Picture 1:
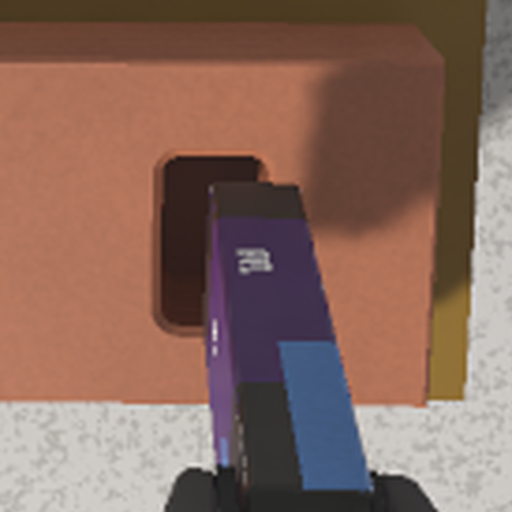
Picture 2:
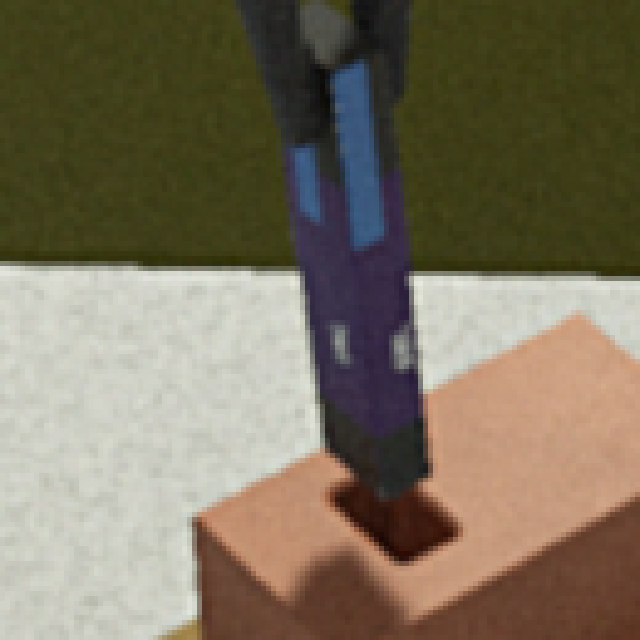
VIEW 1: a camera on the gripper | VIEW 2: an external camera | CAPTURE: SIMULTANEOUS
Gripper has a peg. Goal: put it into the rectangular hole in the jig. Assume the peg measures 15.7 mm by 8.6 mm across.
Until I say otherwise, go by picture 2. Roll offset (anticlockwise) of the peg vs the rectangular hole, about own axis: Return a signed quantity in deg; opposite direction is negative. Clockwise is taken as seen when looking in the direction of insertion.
-1
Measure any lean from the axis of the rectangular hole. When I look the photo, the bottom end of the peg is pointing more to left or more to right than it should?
right
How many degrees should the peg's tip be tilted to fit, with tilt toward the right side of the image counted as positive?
-4°
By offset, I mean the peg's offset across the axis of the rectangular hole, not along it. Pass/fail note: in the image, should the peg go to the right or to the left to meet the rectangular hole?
To the right
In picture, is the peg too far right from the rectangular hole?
No
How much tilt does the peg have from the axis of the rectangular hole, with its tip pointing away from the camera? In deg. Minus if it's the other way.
-4
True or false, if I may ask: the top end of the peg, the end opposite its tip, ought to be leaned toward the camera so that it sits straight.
True
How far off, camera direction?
2.9 mm too close to the camera.
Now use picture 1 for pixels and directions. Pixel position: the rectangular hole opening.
[214, 243]
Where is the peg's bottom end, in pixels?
[250, 259]
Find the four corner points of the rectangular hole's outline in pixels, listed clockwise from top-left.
[162, 156], [269, 157], [264, 329], [160, 327]
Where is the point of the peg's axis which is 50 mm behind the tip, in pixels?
[284, 470]
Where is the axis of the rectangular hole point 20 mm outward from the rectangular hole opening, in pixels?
[218, 290]
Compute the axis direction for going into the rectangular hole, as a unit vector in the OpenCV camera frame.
[0.04, -0.29, 0.96]
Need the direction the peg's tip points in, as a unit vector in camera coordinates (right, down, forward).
[0.02, -0.38, 0.92]
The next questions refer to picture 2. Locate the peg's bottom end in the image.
[377, 463]
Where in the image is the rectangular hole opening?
[392, 512]
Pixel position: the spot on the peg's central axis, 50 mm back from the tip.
[341, 166]
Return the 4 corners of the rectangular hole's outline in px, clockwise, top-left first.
[324, 494], [385, 461], [462, 531], [400, 565]
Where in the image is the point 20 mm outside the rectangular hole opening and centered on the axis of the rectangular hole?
[390, 407]
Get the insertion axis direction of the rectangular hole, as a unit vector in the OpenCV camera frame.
[0.00, 0.73, 0.68]
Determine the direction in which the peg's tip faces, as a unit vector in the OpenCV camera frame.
[0.08, 0.77, 0.63]
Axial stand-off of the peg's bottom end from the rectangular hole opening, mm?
12.4 mm
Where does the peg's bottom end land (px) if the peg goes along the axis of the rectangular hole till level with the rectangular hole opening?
[379, 527]
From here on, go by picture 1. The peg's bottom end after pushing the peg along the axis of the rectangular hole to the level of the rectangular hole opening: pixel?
[246, 231]
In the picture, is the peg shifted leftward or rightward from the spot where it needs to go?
It's shifted rightward.
